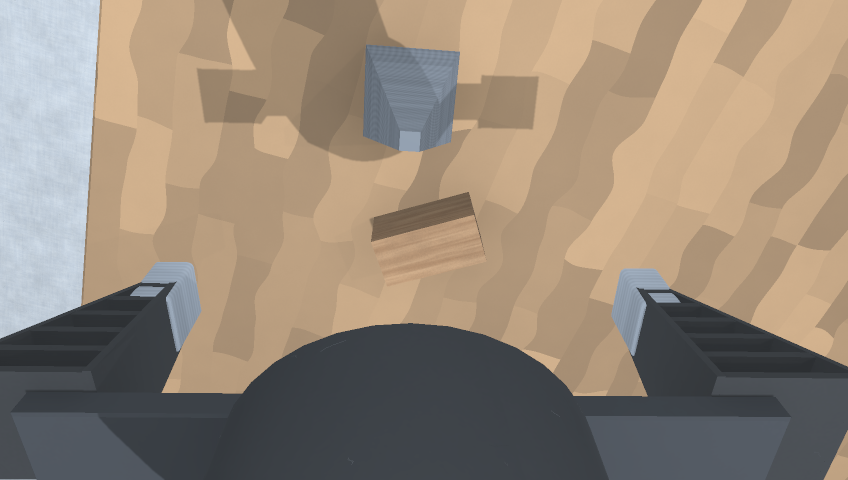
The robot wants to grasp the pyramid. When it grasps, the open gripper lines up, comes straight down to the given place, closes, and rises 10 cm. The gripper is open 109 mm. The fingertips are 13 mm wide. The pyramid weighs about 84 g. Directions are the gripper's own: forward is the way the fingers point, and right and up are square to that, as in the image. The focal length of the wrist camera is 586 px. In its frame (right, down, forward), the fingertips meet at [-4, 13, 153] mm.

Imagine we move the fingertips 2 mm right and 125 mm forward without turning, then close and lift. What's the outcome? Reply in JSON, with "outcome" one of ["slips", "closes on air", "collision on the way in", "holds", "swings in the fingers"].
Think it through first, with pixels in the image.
Open fingertips: [292, 139] and [533, 144]
Their height above the table: 80 mm
Way in: clear.
The fingers overlap it by 6 mm from their tips.
Width at the pads: 11 mm
Once gripped, the pads press on it about 15° from head-on.
Weight: about 84 g
Center of mass: [410, 106], 2 mm horizontally from the middle of where it's gripped
The pads can hold that.
Answer: {"outcome": "holds"}

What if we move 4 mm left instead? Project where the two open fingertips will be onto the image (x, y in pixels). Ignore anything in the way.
[183, 287] and [600, 293]

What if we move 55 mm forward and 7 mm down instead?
[252, 221] and [563, 226]

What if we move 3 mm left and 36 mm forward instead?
[224, 226] and [569, 232]

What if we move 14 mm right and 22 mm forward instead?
[271, 249] and [640, 254]

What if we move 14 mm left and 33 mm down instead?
[166, 386] and [547, 388]

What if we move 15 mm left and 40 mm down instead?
[167, 406] and [541, 408]

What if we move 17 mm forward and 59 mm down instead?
[241, 413] and [568, 415]

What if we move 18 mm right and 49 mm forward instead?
[300, 211] and [623, 216]
